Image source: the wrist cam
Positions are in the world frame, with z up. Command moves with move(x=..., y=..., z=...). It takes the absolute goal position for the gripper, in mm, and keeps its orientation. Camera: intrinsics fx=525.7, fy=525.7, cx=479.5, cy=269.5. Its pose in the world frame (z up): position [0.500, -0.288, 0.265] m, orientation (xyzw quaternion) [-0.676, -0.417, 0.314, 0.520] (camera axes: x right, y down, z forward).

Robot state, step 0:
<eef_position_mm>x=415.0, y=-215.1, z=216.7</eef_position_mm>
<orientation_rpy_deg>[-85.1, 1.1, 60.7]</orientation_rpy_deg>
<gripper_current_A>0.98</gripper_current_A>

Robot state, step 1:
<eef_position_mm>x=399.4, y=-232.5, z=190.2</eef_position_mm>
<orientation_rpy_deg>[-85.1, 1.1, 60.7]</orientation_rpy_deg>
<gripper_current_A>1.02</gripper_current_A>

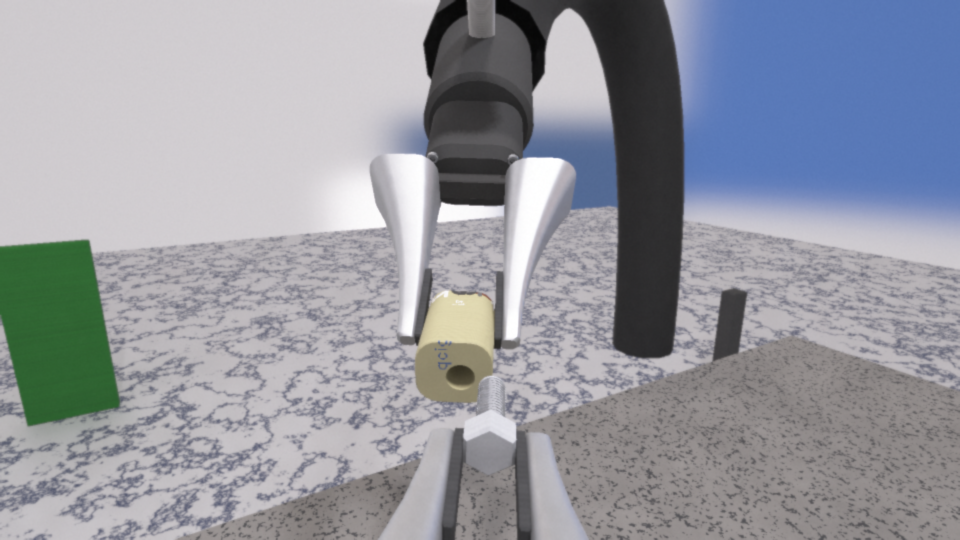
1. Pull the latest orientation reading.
[-85.1, 1.1, 60.7]
